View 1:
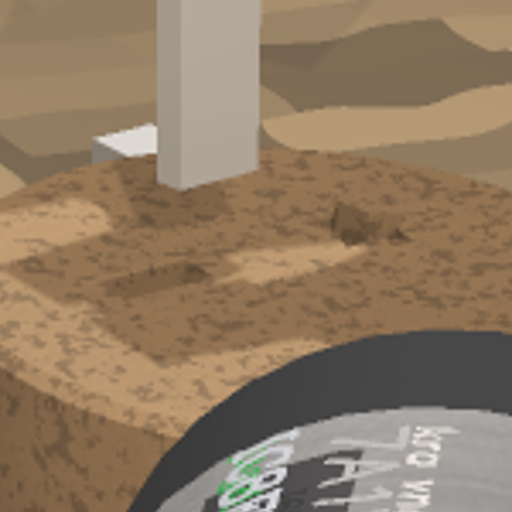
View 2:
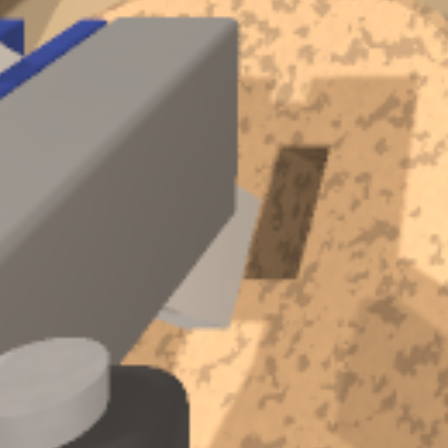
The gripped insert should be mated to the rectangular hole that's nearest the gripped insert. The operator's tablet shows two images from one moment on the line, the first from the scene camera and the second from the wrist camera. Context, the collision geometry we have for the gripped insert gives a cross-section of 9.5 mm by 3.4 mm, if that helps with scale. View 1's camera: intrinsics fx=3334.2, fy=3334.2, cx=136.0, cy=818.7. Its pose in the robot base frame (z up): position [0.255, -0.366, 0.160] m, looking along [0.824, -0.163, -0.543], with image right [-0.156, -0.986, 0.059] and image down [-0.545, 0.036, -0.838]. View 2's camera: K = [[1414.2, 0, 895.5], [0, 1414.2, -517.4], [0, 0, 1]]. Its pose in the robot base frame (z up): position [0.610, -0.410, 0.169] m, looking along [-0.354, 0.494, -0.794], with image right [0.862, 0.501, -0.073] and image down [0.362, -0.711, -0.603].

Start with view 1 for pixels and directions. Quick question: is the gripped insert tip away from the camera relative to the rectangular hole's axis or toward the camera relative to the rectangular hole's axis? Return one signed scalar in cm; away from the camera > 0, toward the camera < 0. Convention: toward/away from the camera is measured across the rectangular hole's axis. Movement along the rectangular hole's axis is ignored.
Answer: +0.36
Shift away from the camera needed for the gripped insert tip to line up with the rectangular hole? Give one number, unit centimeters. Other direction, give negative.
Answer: -0.36
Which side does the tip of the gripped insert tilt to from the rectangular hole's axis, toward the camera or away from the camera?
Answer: toward
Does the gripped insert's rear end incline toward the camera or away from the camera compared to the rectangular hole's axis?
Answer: away
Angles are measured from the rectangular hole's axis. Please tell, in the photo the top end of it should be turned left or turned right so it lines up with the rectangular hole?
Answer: right
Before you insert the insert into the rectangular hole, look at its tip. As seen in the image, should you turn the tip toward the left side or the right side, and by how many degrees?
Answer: The left side, 4 degrees
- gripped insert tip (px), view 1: [207, 175]
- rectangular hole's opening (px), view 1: [156, 277]
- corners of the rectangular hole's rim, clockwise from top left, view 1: [94, 280], [185, 257], [216, 275], [125, 298]
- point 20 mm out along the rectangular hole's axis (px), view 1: [169, 74]
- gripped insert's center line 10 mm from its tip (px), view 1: [208, 70]
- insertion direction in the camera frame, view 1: [-0.06, 0.84, 0.54]
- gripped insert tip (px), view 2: [224, 262]
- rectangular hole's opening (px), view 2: [287, 210]
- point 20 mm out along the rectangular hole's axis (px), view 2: [182, 161]
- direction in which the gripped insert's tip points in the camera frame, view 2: [-0.02, 0.60, 0.80]
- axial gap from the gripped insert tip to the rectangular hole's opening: 0.90 cm
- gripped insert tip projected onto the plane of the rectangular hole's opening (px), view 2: [270, 279]
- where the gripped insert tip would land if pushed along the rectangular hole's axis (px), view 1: [200, 265]
